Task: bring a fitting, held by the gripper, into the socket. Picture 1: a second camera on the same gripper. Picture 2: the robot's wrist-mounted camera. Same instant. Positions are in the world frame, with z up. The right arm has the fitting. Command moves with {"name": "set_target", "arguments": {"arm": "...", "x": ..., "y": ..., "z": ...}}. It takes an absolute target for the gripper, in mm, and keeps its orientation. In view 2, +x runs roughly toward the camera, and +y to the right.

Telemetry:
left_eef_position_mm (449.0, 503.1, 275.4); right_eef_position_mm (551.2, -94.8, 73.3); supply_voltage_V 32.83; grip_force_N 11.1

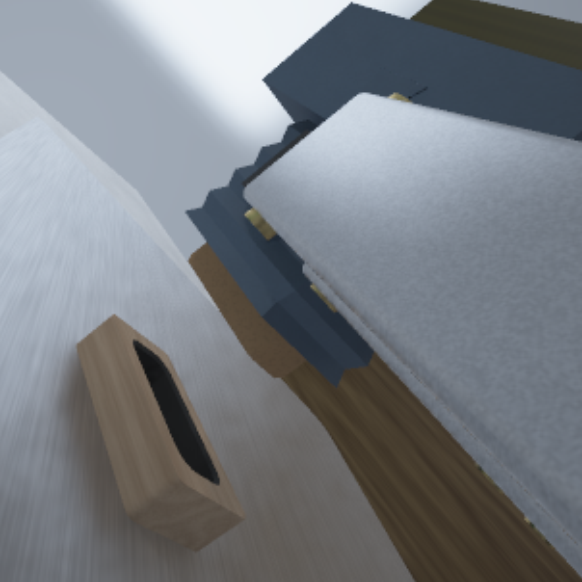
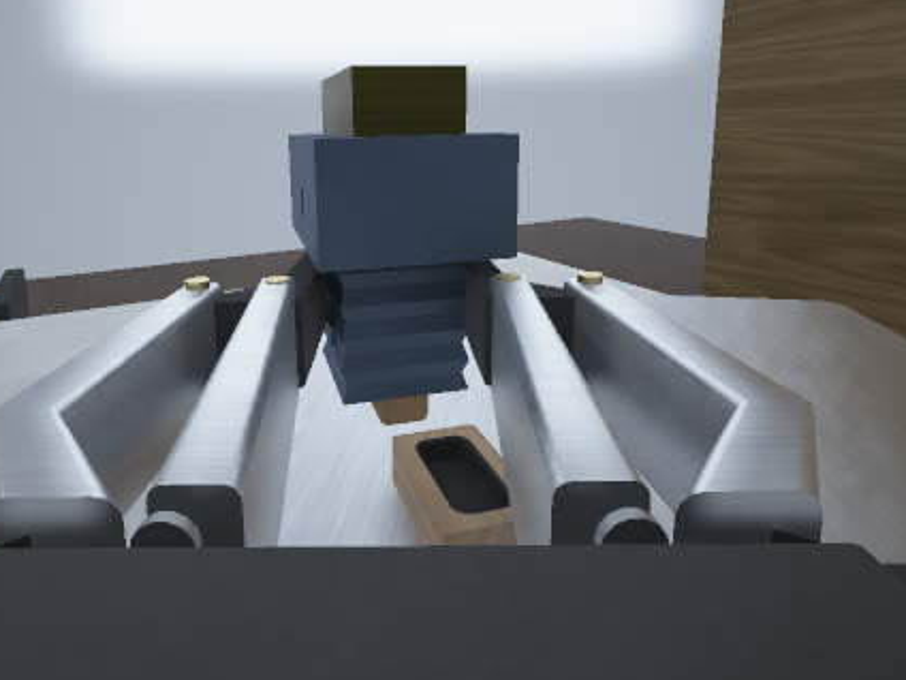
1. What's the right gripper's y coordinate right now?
-94.8
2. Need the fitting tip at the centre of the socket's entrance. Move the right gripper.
{"name": "set_target", "arguments": {"arm": "right", "x": 539.0, "y": -74.9, "z": 44.2}}
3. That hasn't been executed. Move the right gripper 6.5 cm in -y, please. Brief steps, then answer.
Now at (551.2, -94.8, 73.3)
Move by (0.0, -65.0, 0.0)
x: 551.2 + 0.0 = 551.2
y: -94.8 - 65.0 = -159.8
z: 73.3 + 0.0 = 73.3
Answer: {"name": "set_target", "arguments": {"arm": "right", "x": 551.2, "y": -159.8, "z": 73.3}}
